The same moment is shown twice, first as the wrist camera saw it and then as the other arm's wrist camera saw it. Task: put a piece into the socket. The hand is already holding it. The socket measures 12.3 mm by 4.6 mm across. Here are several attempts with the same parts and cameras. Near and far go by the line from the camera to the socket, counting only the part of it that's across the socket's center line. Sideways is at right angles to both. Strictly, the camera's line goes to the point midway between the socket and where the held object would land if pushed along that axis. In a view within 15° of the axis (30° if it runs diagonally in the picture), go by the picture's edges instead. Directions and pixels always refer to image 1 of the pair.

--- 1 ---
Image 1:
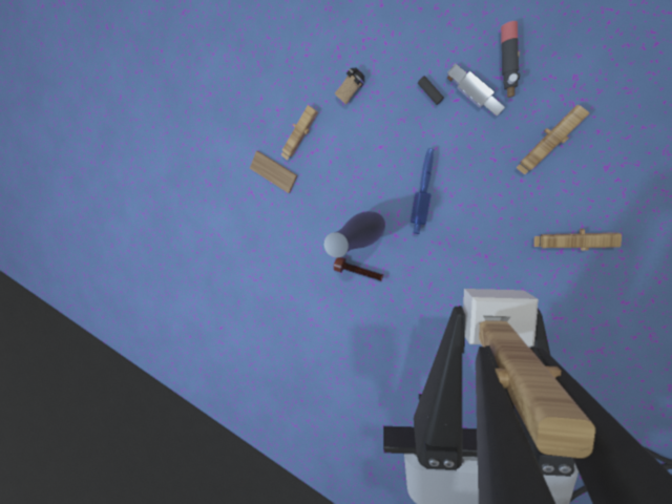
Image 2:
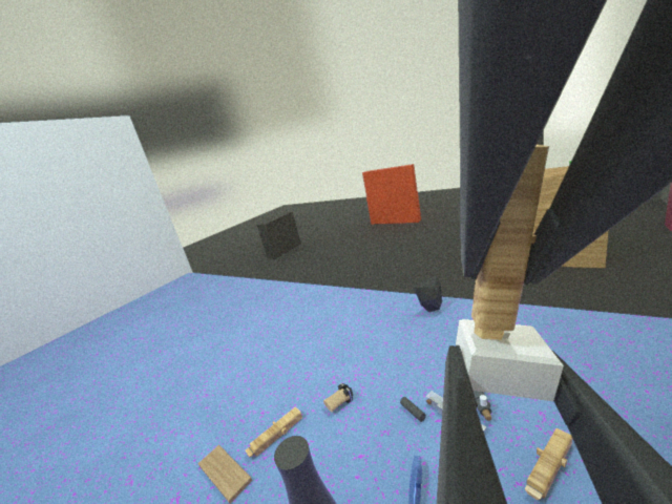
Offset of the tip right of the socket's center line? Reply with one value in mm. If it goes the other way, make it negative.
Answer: -2.6
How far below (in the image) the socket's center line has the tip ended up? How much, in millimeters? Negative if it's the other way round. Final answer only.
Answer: 2.8
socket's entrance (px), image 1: (496, 320)
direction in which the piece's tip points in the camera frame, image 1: [0.19, -0.20, 0.96]

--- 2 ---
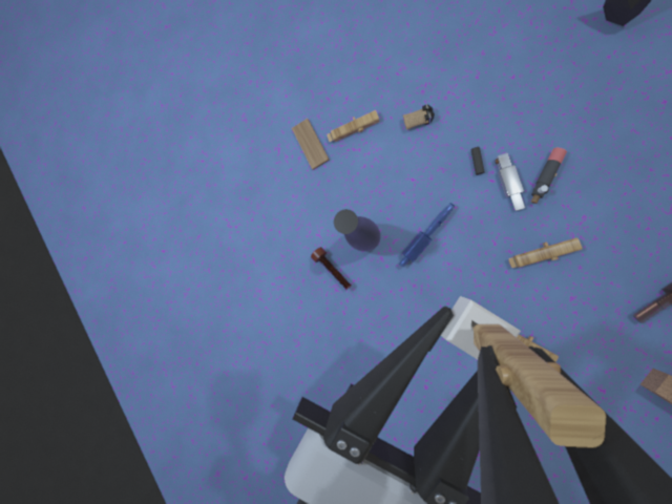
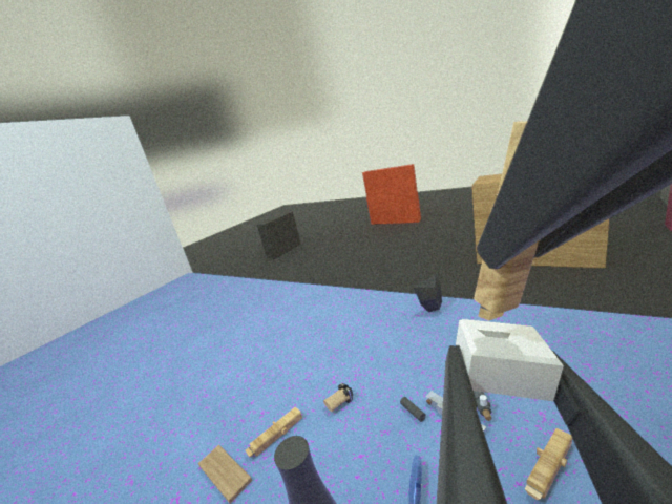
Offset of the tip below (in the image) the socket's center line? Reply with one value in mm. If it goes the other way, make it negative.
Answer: -0.6
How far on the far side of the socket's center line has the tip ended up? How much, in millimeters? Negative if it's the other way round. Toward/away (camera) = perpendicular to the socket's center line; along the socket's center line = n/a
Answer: -2.0
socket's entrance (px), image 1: (479, 330)
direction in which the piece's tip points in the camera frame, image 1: [0.11, -0.12, 0.99]

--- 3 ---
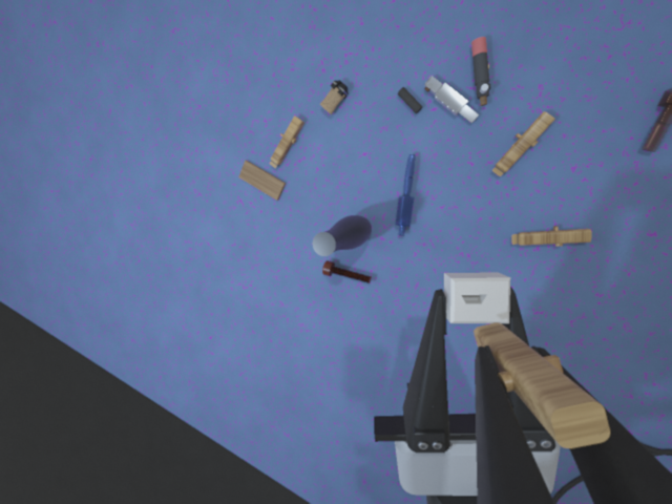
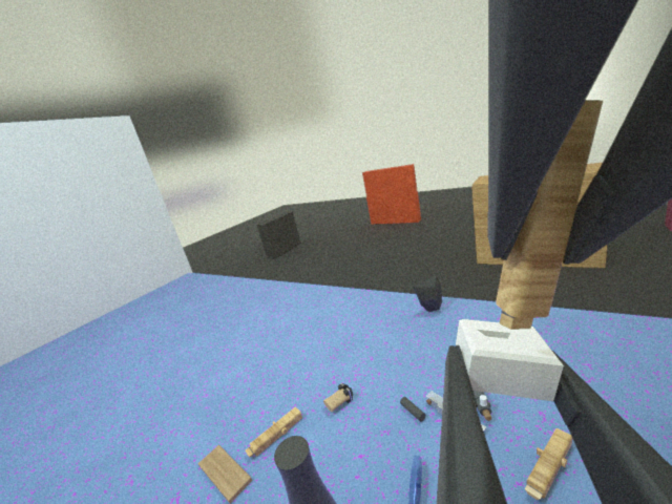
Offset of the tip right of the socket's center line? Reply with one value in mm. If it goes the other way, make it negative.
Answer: 2.0
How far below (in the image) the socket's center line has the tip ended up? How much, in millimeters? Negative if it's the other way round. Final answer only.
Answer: 12.1
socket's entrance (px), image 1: (473, 299)
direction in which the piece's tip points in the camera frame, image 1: [0.11, -0.11, 0.99]

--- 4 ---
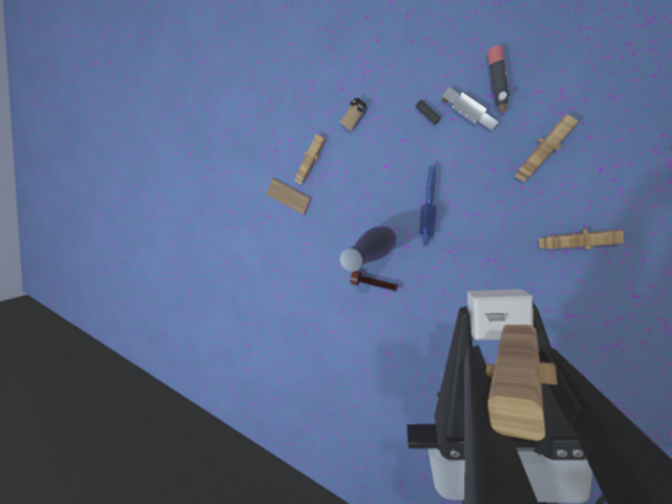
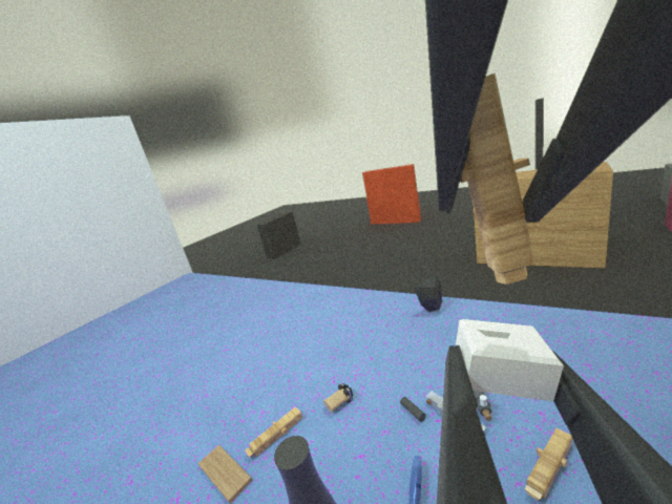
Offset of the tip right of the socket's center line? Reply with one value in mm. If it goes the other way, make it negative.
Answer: 2.8
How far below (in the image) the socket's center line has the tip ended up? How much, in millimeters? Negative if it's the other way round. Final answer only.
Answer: -0.9
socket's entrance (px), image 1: (497, 317)
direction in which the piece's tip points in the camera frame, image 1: [0.52, -0.14, 0.84]
